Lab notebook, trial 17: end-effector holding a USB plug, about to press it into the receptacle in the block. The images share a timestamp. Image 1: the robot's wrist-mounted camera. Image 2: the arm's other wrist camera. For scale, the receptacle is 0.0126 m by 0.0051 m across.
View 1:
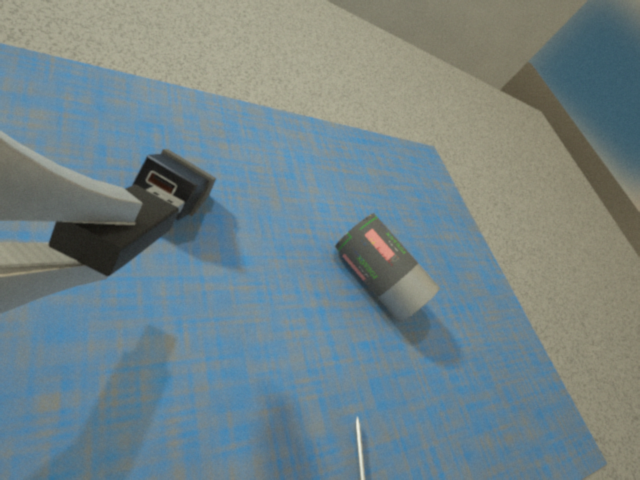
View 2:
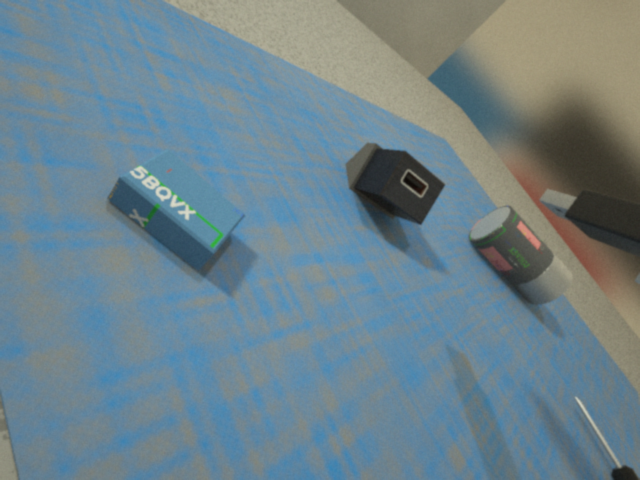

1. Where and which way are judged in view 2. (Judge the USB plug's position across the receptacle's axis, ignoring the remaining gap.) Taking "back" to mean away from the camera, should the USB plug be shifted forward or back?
forward

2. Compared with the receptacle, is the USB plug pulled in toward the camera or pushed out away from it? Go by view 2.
Pushed out

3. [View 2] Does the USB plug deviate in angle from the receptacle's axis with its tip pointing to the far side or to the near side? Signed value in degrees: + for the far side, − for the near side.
4

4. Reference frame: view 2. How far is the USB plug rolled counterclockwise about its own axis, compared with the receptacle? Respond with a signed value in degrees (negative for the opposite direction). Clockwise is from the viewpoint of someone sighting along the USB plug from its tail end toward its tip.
2
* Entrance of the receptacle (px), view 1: (161, 183)
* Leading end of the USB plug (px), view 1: (167, 198)
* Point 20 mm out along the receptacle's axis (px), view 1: (144, 188)
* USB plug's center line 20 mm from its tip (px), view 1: (141, 214)
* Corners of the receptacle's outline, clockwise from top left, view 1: (151, 171), (175, 185), (170, 194), (147, 180)
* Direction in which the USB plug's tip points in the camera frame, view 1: [0.05, -0.34, 0.94]
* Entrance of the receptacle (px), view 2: (414, 183)
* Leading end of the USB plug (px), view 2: (552, 202)
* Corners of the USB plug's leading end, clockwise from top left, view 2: (546, 188), (565, 205), (557, 216), (538, 200)
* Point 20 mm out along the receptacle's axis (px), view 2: (447, 190)
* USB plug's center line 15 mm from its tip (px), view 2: (595, 216)
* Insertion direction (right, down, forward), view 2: [-0.40, -0.26, 0.88]
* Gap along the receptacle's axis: 48 mm
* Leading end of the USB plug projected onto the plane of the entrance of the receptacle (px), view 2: (450, 183)
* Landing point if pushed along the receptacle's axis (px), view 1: (201, 184)

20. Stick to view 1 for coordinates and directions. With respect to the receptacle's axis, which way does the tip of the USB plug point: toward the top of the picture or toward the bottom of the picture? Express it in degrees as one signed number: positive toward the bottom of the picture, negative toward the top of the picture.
-4

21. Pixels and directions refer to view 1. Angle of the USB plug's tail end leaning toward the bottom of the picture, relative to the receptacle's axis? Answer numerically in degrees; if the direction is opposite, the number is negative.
4
